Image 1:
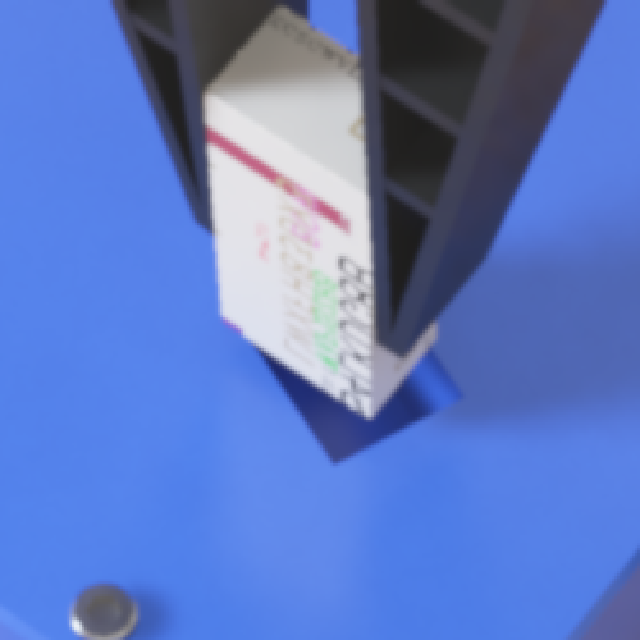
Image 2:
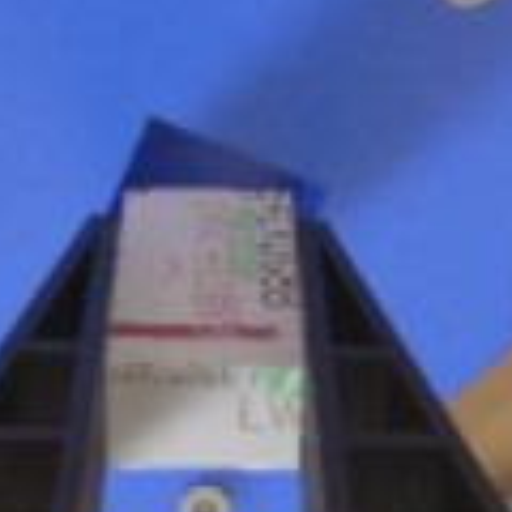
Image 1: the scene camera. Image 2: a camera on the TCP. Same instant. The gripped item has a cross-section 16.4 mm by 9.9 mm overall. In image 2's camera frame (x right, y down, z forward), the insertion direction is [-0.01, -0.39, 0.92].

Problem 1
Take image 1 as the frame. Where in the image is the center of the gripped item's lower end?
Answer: [329, 330]

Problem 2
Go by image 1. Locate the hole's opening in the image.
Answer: [341, 346]

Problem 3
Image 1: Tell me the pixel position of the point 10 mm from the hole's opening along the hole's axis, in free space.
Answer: [343, 288]

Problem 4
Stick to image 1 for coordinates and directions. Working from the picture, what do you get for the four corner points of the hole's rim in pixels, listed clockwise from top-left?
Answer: [219, 295], [349, 229], [465, 397], [333, 466]

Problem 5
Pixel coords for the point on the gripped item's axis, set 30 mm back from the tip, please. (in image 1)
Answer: [325, 153]

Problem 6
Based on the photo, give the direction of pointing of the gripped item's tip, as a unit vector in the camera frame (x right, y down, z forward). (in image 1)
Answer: [0.03, 0.31, 0.95]

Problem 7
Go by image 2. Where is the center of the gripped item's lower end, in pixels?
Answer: [207, 235]

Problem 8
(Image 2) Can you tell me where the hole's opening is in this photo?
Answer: [214, 210]

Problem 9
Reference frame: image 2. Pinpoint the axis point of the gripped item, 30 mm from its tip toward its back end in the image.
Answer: [205, 373]

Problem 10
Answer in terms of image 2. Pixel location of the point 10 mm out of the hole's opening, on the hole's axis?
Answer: [213, 246]

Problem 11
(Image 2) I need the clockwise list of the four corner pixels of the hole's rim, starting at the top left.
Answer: [149, 114], [331, 190], [275, 302], [97, 230]

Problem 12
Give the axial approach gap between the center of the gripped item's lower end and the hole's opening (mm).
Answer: 4 mm

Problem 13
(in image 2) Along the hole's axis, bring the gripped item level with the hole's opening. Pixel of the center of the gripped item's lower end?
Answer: [208, 221]

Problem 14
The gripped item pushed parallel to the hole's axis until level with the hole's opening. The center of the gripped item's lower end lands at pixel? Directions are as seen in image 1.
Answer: [328, 352]

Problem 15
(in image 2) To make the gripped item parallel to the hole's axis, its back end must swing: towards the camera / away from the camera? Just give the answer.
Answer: Towards

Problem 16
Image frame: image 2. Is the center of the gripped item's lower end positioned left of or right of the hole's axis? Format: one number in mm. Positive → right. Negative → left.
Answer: -1

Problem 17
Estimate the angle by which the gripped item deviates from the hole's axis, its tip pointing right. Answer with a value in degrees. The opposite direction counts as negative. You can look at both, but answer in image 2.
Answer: 0

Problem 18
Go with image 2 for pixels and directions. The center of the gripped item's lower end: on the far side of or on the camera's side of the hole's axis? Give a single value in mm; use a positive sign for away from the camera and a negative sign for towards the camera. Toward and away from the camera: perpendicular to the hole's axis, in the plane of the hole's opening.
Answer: +1

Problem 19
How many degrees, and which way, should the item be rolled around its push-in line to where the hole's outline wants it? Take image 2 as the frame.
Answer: 23° clockwise.

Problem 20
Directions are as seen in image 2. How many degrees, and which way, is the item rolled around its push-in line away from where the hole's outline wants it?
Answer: 23° counterclockwise.

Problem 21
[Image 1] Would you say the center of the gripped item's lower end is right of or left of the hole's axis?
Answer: Left

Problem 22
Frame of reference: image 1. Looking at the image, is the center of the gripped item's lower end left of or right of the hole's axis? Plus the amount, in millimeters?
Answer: Left, 1 mm
